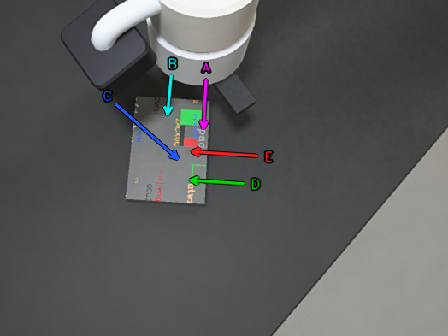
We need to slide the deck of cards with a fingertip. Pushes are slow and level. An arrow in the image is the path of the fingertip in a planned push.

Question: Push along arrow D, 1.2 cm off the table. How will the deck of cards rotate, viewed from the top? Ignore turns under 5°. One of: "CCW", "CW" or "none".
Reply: CW
